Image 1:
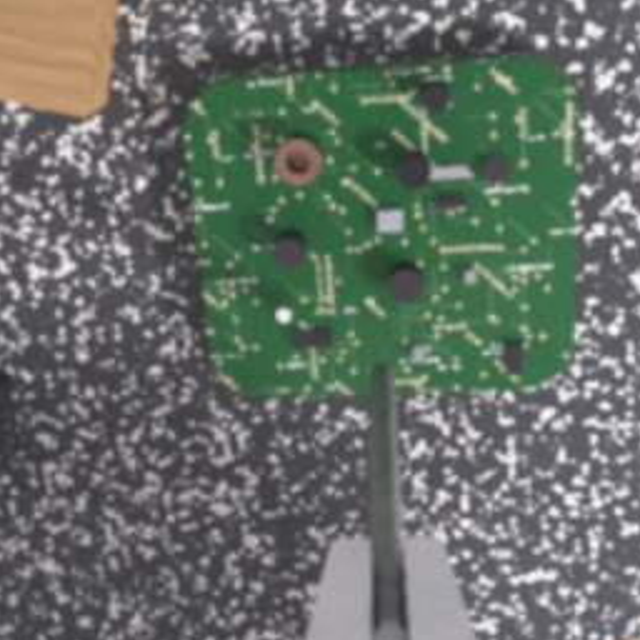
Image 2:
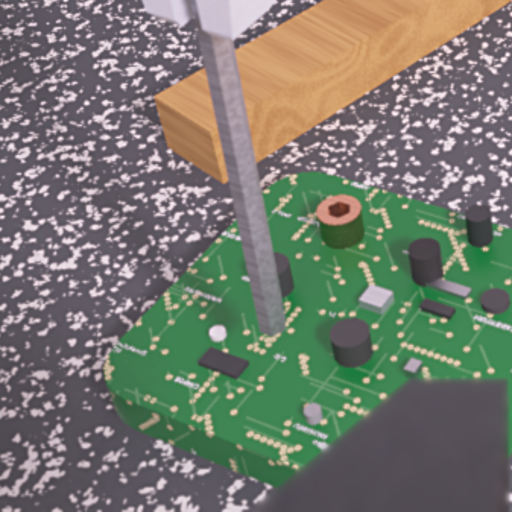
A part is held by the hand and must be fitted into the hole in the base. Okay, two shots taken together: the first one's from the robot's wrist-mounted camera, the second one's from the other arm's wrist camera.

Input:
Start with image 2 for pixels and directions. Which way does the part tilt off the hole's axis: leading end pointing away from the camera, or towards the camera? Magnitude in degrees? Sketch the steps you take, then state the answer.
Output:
Leading end at [273, 327]
50 mm back along its center line: [229, 107]
If it were straight, that would be at [219, 104]
The difference has a component of 4.9 px towards the camera
At about 3.74 px/mm, that's 4.9 / 3.74 = 1.3 mm
Its back end leans asin(1.3 / 50) = 1° that way, so its leading end points away from the camera
So: 1 degree away

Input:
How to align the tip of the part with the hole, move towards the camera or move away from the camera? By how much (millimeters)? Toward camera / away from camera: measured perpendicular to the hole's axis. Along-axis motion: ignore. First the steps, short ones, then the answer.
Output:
Image 2: leading end at [273, 327], hole at [338, 209]
Image 1: leading end at [382, 372], hole at [298, 162]
Let g be the gap along the axis, d the offset away from image 2's camera, and s the offset to the right in image 2
s ≈ -16.7 mm
In image 2 it looks -18.6 mm out along the axis: 0.76 g + 0.65 d + 0.03 s = -18.6
In image 1 it looks 33.0 mm across the axis (right is positive): -0.94 d + 0.34 s = 33.0
Solving: g = 11.4 mm, d = -41.1 mm
So: 41.1 mm away

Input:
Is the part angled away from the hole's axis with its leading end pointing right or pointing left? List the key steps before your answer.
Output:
Leading end at [273, 327]
50 mm back along its center line: [229, 107]
If it were straight, that would be at [219, 104]
The difference has a component of 9.6 px right
At about 6.64 px/mm, that's 9.6 / 6.64 = 1.4 mm
Its back end leans asin(1.4 / 50) = 2° that way, so its leading end points left
So: left

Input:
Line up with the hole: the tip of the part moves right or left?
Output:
right
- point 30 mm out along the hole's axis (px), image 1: [280, 201]
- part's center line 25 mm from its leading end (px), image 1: [383, 429]
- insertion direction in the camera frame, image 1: [0.12, -0.37, 0.92]
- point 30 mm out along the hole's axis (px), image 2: [317, 95]
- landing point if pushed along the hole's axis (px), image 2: [283, 369]
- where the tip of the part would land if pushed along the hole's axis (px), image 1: [383, 350]

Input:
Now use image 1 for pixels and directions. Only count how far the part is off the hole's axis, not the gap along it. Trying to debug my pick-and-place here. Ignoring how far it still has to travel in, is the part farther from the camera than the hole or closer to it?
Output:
Farther
